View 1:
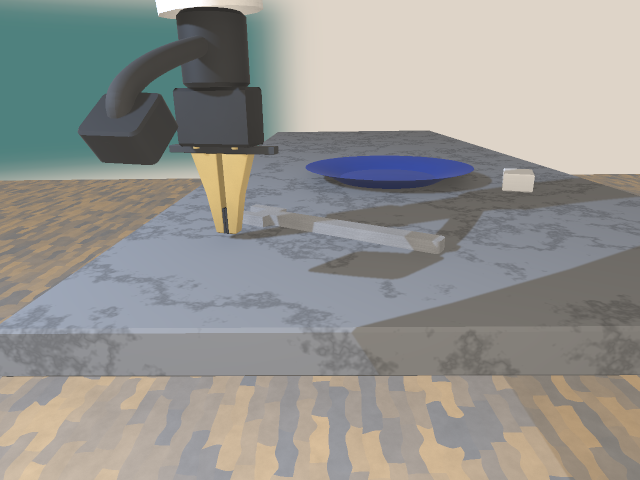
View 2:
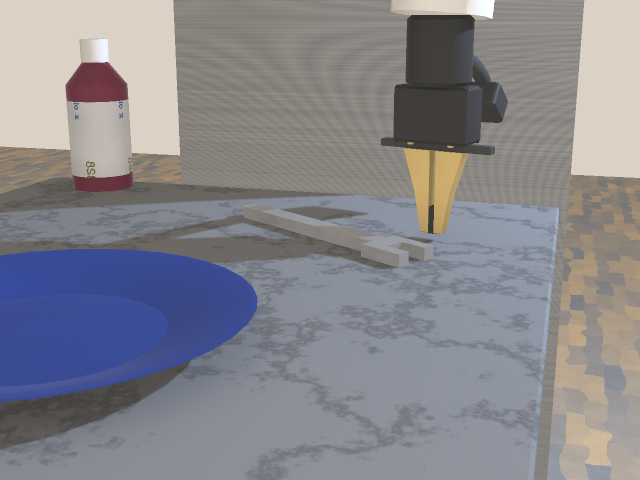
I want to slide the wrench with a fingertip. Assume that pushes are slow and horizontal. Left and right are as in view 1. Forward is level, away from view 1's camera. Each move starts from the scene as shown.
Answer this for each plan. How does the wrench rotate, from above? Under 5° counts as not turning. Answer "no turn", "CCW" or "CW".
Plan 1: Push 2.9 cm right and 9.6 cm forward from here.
CW
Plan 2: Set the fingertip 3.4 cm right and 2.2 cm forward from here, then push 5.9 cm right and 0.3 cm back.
no turn
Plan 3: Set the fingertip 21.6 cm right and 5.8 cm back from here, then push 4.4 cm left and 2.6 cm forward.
no turn
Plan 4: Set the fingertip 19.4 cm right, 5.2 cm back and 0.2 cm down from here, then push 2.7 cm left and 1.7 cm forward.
no turn
